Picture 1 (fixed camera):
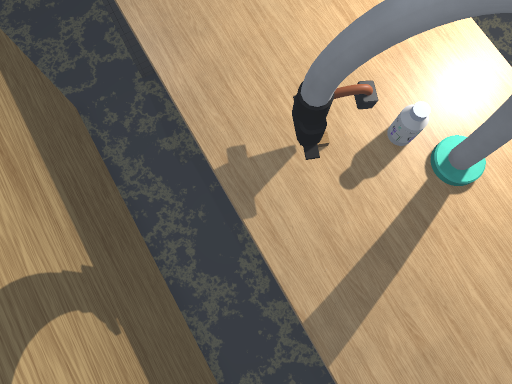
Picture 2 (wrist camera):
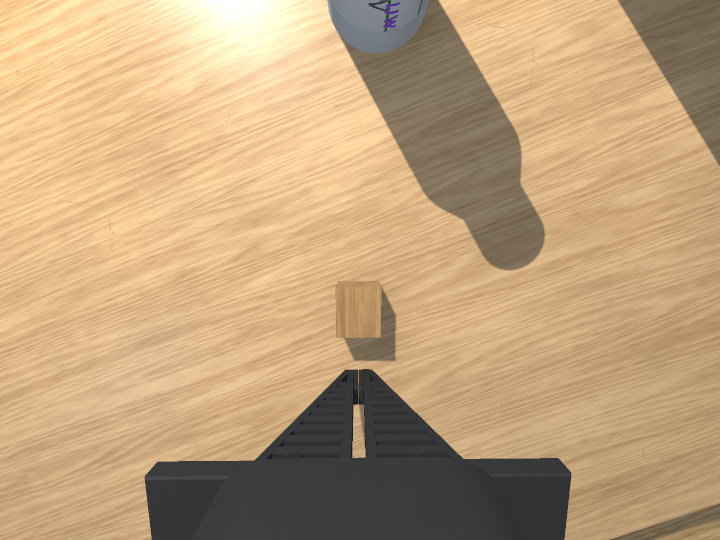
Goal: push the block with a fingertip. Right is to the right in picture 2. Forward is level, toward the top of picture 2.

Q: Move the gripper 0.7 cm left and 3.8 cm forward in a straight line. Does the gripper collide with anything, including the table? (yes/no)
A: yes
